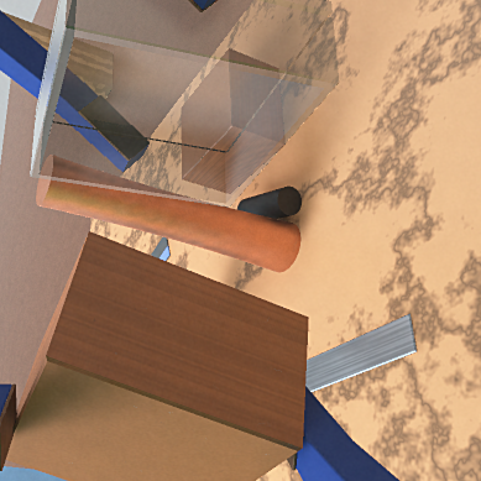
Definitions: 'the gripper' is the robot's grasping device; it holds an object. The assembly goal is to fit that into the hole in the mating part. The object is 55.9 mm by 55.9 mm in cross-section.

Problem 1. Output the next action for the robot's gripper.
Swing the object's back end 10° to the right and 19° away from the viewer, pivoting on its leading end. Move the object 14 mm toward the viewer. Then guide it straight in.
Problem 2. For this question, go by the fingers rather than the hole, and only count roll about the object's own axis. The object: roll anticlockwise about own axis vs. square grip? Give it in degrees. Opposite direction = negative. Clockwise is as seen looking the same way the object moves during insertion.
-18
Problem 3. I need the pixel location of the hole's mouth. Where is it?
[165, 136]
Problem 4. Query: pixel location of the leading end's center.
[159, 333]
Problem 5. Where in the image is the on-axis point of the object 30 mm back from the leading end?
[137, 433]
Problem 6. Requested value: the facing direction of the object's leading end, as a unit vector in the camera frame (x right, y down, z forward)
[0.20, -0.77, 0.61]
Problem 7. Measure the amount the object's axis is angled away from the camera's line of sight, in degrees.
55°
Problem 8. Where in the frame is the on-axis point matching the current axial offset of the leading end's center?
[163, 316]
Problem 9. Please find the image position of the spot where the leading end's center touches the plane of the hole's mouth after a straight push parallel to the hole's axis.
[161, 164]
